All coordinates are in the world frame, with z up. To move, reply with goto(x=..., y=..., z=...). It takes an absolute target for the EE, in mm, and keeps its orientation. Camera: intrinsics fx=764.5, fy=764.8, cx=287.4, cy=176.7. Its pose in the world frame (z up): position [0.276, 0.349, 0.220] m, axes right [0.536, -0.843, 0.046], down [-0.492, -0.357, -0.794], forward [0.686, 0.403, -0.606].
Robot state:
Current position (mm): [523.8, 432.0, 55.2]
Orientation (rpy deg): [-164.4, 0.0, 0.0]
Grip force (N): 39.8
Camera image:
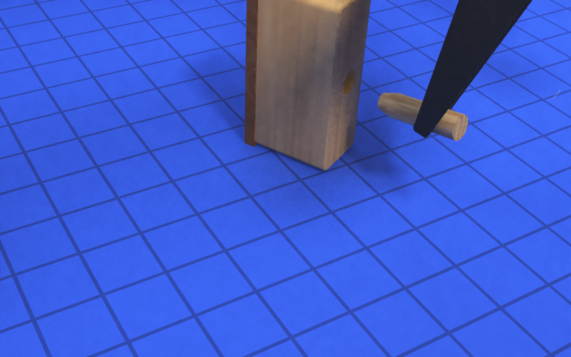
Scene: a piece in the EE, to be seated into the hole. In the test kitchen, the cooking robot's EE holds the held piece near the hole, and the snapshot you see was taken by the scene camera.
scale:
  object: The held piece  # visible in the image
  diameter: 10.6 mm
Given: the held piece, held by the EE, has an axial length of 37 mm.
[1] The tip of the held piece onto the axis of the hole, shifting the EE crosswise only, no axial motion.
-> goto(x=529.9, y=432.0, z=54.8)
